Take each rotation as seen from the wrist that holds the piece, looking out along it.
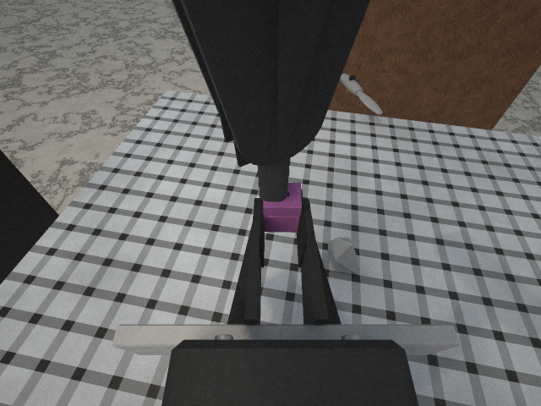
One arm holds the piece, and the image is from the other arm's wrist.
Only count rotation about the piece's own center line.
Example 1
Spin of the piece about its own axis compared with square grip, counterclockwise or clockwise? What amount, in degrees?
28° clockwise
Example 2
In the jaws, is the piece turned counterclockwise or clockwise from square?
clockwise
